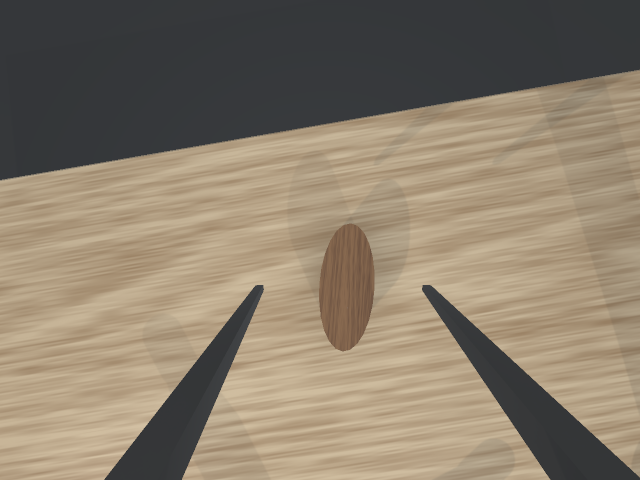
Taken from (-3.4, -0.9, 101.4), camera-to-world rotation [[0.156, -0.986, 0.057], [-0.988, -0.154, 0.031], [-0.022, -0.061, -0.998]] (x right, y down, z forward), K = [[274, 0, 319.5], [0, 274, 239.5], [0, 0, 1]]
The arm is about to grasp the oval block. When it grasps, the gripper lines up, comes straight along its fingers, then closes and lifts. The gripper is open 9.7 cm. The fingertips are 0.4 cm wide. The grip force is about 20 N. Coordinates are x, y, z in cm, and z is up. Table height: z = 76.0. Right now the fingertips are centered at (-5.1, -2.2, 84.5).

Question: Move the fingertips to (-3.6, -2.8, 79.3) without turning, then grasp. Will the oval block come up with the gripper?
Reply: Yes

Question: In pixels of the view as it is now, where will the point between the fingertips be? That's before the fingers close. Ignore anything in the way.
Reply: (349, 263)

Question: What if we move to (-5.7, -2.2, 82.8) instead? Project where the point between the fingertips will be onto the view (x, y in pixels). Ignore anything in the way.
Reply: (339, 294)

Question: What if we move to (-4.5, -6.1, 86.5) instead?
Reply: (419, 292)

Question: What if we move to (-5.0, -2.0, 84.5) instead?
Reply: (340, 285)

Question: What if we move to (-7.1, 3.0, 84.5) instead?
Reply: (254, 306)

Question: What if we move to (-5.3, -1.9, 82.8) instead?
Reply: (337, 287)

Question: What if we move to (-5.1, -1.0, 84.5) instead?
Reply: (323, 284)

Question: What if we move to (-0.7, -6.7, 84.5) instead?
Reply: (425, 228)
